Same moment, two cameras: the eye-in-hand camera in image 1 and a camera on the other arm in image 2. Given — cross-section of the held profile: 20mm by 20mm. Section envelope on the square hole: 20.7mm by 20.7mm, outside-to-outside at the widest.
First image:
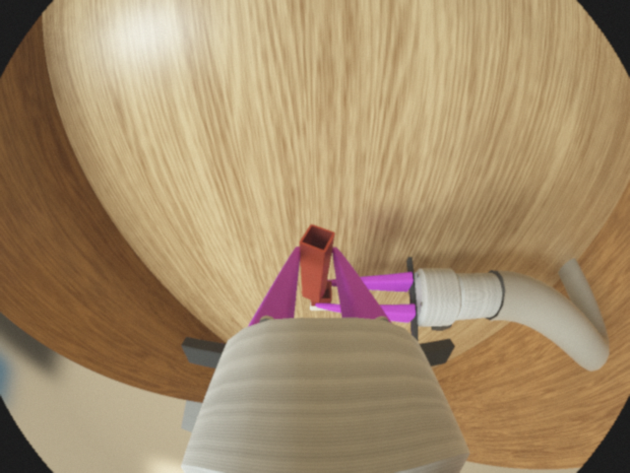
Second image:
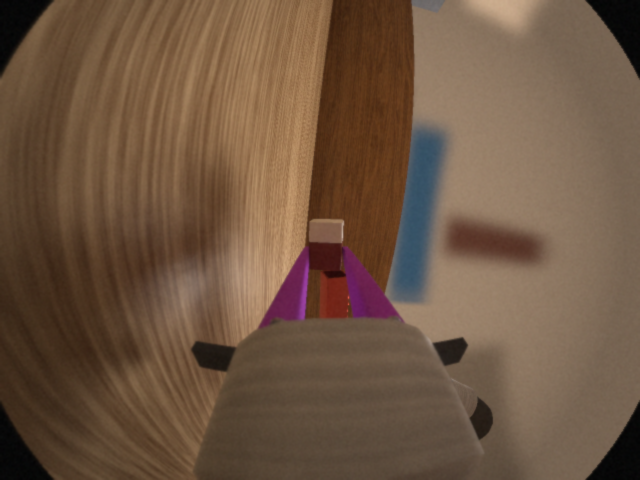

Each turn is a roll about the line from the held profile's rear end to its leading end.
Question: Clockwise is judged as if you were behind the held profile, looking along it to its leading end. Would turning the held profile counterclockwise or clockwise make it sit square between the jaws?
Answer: Counterclockwise

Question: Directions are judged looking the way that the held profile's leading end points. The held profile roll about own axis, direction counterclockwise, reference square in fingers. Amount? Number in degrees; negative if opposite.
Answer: -24
